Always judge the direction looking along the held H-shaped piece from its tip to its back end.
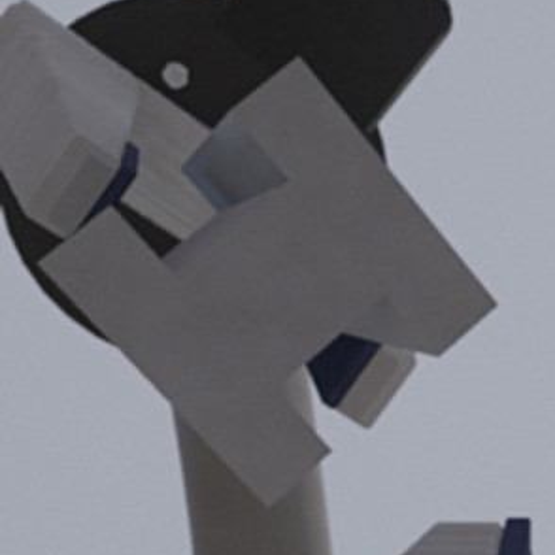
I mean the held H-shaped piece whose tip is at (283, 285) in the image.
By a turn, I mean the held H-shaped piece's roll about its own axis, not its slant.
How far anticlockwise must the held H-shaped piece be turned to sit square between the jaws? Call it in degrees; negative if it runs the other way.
16
